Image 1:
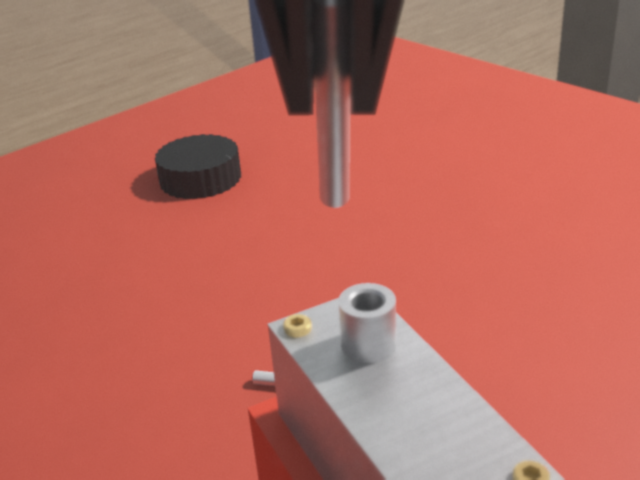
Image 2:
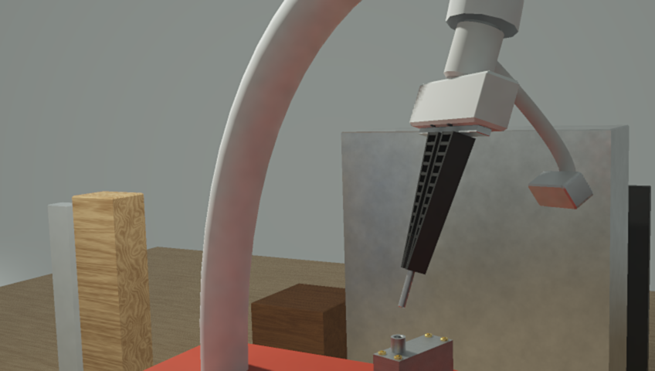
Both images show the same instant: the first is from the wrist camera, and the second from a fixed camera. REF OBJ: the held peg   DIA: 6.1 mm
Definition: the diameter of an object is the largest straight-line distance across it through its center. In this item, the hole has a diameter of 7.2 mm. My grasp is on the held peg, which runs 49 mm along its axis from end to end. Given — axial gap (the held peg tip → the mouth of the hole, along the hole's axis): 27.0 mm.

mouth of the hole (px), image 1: [367, 299]
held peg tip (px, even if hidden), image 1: [334, 198]
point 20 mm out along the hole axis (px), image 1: [364, 223]
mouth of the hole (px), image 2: [398, 336]
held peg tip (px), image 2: [401, 307]
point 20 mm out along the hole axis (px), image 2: [397, 313]
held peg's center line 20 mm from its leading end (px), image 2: [407, 284]
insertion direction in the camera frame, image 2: [0.03, 0.99, 0.11]
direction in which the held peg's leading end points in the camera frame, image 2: [-0.27, 0.96, -0.03]
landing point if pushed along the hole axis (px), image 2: [402, 338]
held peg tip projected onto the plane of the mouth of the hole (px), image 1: [341, 304]
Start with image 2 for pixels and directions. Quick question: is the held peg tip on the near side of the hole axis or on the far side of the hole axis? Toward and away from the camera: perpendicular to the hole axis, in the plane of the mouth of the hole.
near side
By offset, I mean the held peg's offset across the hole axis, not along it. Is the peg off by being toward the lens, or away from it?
Toward the lens, 4.9 mm.
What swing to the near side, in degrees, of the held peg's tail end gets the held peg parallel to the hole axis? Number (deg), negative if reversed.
+9
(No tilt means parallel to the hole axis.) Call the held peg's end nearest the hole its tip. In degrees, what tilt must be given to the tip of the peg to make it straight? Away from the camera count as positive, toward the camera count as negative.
+9°
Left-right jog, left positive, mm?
3.3 mm
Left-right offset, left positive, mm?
-3.3 mm
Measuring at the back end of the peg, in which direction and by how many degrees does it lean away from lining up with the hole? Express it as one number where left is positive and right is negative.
-17°
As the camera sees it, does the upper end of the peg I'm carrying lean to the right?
Yes
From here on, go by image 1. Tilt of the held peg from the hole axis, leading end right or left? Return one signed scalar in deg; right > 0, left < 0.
-2
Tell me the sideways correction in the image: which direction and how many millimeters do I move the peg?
Right, 5.8 mm
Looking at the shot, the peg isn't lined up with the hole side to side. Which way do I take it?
Right
